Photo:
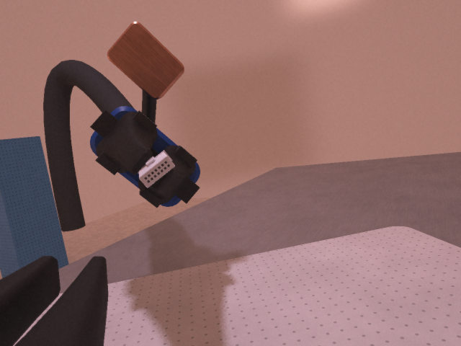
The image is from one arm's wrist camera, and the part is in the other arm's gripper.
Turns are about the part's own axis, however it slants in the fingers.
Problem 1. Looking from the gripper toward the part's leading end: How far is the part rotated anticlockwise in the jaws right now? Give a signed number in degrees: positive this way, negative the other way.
11
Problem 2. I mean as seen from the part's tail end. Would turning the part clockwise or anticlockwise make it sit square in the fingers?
Clockwise
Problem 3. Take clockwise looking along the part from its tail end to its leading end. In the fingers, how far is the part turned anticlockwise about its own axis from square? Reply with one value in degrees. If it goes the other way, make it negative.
11
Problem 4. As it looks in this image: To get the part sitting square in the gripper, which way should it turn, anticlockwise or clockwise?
Anticlockwise
